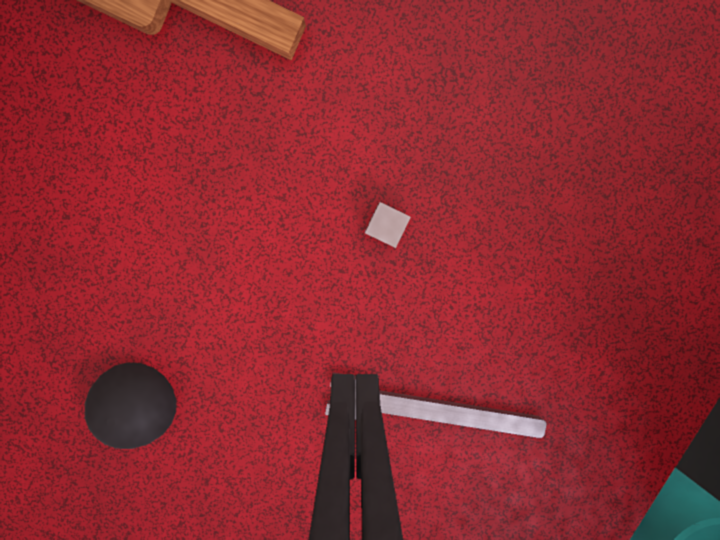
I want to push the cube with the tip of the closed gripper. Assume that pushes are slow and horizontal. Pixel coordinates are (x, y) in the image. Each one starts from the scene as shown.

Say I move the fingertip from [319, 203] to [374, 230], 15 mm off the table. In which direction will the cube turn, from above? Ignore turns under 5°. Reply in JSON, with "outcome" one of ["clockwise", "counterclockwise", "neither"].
{"outcome": "counterclockwise"}

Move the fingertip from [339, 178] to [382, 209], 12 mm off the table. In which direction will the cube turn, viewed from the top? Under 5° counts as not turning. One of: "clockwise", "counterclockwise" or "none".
clockwise

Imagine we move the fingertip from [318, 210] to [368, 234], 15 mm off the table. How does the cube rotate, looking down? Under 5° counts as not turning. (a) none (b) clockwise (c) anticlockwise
c

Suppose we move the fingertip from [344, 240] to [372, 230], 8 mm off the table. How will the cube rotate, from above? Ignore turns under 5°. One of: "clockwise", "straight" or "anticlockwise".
straight

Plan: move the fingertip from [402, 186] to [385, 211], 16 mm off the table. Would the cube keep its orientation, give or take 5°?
No

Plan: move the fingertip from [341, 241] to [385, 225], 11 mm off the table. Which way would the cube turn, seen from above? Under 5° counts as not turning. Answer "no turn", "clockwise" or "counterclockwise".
no turn

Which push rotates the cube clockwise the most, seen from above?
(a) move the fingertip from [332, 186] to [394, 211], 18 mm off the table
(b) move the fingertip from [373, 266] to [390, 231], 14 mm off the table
(a)
